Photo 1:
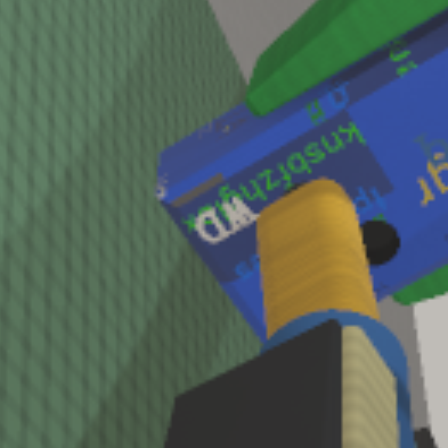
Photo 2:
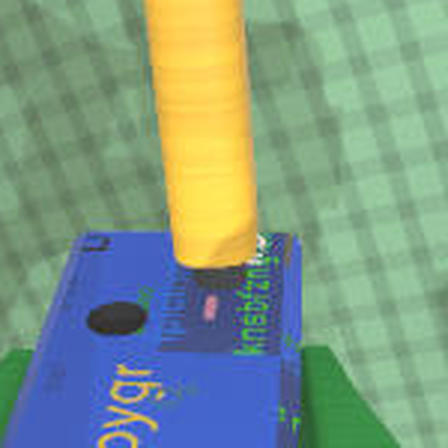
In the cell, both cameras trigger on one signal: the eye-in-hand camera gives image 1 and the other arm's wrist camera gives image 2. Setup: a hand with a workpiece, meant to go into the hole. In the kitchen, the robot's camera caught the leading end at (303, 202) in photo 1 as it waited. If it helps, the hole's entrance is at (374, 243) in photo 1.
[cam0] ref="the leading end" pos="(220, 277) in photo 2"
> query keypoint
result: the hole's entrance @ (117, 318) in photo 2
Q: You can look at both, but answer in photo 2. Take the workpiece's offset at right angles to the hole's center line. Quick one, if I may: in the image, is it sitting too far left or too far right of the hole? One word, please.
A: right

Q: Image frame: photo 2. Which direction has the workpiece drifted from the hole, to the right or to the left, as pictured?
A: It has drifted to the right.
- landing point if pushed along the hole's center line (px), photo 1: (302, 193)
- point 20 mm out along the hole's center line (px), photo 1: (388, 318)
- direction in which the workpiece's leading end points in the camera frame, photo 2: [0.08, 0.78, 0.62]
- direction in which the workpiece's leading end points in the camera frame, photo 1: [-0.11, -0.64, 0.76]
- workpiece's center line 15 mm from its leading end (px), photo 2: (209, 150)
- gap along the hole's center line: 2.6 mm
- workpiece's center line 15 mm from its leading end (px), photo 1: (312, 261)
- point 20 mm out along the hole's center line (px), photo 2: (100, 147)
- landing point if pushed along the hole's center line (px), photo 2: (221, 297)

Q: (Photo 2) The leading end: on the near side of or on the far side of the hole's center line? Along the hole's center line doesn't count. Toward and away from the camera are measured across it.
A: far side

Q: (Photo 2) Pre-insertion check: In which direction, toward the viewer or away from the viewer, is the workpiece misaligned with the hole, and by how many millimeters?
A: Away from the viewer, 2.7 mm

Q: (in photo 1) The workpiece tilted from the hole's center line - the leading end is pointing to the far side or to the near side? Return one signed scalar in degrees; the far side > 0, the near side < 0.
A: -3

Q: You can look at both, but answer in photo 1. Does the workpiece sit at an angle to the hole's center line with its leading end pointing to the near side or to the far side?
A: near side

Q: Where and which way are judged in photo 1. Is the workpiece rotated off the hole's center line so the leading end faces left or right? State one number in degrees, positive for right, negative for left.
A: -1
